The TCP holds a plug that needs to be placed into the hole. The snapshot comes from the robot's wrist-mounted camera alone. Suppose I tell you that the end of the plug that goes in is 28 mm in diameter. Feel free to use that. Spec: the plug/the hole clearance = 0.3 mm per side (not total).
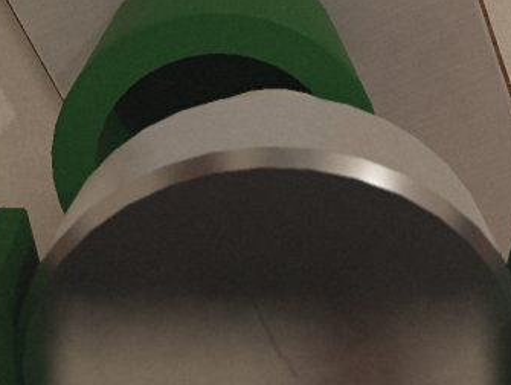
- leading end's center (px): (273,184)
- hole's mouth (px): (219,168)
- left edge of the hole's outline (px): (96,174)
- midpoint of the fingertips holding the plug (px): (273,298)
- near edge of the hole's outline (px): (213,53)
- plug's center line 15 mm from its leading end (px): (273,268)
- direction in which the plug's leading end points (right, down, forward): [0.00, -0.29, 0.96]
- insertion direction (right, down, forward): [-0.06, -0.29, 0.96]
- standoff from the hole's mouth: 2 mm
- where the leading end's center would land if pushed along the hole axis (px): (272,175)
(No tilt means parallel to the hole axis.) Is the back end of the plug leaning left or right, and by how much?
Left, 3°
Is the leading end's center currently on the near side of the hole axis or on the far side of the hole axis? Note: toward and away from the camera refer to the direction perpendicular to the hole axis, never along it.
far side
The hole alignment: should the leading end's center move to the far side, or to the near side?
near side
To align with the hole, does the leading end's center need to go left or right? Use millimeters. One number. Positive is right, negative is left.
-6
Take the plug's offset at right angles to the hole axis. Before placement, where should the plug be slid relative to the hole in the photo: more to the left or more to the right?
It should be slid more to the left.
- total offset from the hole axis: 6 mm
